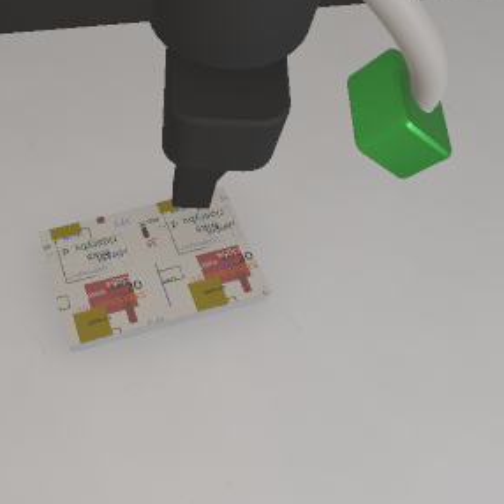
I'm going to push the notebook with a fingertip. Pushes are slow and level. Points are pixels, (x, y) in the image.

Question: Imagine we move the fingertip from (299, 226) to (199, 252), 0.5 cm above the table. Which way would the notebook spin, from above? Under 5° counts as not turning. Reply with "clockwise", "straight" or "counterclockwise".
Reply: straight
